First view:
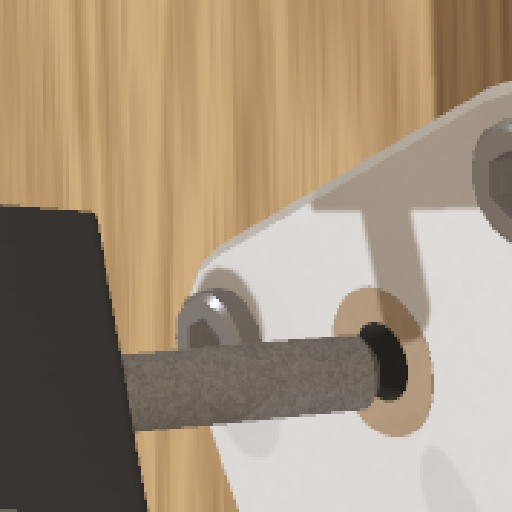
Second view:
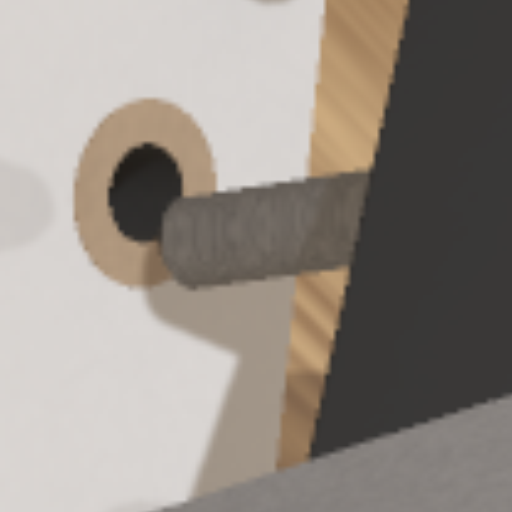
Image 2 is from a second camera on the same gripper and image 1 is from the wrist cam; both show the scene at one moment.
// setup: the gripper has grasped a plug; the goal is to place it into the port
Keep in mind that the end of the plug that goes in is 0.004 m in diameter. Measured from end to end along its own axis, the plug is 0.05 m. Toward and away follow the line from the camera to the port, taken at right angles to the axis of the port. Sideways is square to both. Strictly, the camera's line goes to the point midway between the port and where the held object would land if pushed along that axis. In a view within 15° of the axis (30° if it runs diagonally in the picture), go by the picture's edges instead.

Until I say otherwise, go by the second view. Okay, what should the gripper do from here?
Swing the plug's tail end 11.7° down in the image and 9.6° towards the camera, pivoting on its tip. Shift the plug 2.1 mm up in the image and 0.5 mm away from the camera. Then slide it straight in.
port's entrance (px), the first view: (381, 361)
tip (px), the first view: (367, 371)
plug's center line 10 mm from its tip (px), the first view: (201, 386)
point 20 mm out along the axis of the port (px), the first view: (96, 436)
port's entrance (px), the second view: (145, 193)
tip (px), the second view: (178, 245)
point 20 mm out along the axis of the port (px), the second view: (484, 225)
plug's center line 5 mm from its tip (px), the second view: (273, 230)
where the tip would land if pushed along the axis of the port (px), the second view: (131, 240)
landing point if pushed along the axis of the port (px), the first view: (407, 360)
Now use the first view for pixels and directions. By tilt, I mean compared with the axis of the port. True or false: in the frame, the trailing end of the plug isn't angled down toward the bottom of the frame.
True
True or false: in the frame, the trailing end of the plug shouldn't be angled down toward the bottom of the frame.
False
